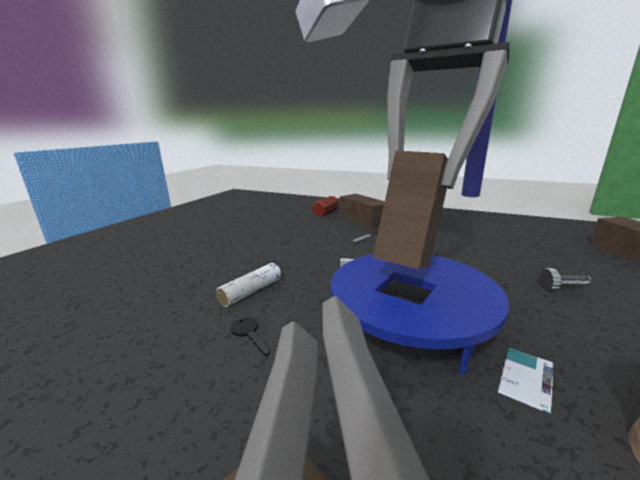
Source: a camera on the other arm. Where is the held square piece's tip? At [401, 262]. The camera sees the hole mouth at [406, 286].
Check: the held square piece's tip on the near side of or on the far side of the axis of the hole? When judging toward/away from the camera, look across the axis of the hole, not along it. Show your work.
Tip at [401, 262], hole at [406, 286]
Gap along the axis ≈ 18.0 mm
Pushed straight in, it lands at [400, 281]
Its miss has a component of 4.8 px to the far side
Scale that way ≈ 0.56 px/mm
Offset = 4.8 / 0.56 = 8.6 mm
Final answer: Far side

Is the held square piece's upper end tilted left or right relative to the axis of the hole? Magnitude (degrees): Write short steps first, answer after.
Tip at [401, 262]
50 mm back along its center line: [414, 204]
If it were straight, that would be at [406, 205]
The difference has a component of 7.9 px right
At about 1.27 px/mm, that's 7.9 / 1.27 = 6.2 mm
Its upper end leans asin(6.2 / 50) = 7° that way, so its tip points left
Final answer: 7° right

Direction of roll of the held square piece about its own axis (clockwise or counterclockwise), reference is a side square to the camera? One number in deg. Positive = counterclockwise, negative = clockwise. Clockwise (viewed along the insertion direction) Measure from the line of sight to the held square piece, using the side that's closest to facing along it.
-16

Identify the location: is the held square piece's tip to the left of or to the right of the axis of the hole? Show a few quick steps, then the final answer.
Tip at [401, 262], hole at [406, 286]
Gap along the axis ≈ 18.0 mm
Pushed straight in, it lands at [400, 281]
Its miss has a component of 6.3 px left
Scale that way ≈ 1.2 px/mm
Offset = 6.3 / 1.2 = 5.2 mm
Final answer: Left

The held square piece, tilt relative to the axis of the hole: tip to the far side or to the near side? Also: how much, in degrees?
19° to the near side

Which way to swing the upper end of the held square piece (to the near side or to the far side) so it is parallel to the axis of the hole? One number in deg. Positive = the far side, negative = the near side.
-19
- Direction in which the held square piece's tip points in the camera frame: [-0.19, 0.98, 0.08]
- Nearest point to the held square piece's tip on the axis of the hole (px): [407, 267]
